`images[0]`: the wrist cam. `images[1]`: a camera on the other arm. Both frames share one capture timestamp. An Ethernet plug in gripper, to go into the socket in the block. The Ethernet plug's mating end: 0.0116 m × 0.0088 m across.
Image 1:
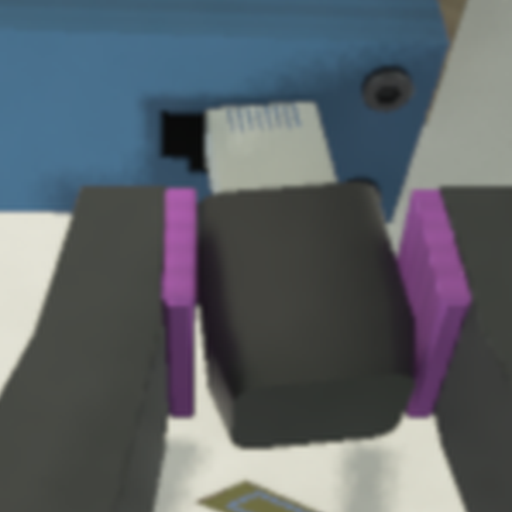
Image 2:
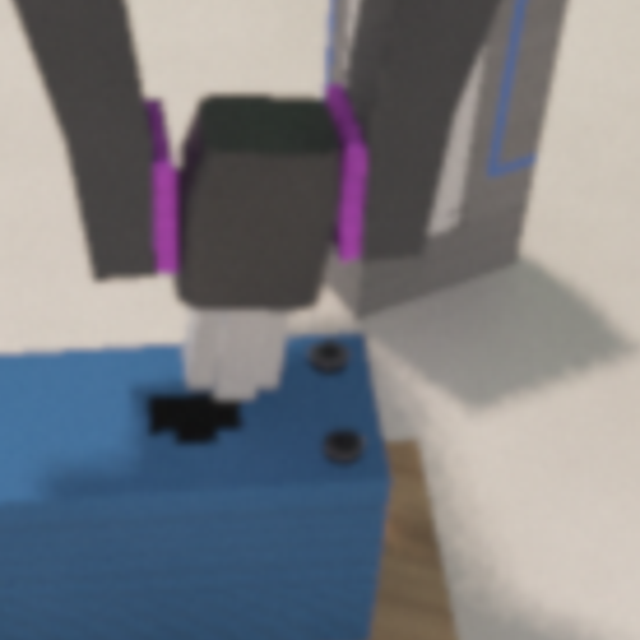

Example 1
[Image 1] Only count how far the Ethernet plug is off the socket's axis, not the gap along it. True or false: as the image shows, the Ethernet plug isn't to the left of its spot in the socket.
True
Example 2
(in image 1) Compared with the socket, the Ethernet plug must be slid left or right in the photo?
Left
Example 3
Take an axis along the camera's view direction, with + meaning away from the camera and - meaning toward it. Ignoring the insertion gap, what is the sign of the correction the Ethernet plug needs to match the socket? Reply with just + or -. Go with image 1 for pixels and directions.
+
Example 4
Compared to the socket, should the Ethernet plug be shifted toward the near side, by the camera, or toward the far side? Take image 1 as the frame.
Toward the far side, 3.7 mm.
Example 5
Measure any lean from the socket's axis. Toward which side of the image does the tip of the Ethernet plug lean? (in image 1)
Left
